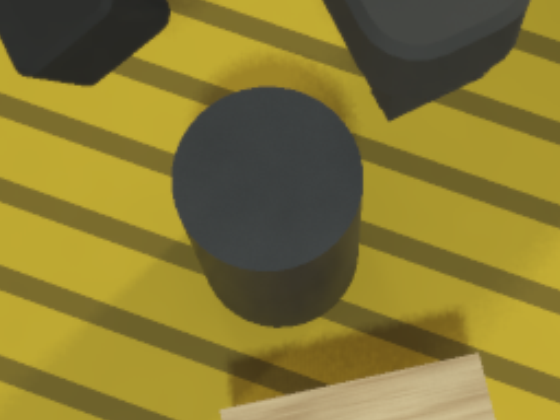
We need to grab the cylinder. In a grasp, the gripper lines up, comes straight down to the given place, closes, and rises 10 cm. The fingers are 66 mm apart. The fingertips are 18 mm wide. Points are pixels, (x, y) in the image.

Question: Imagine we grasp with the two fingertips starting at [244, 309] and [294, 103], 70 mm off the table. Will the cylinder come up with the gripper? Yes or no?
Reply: Yes
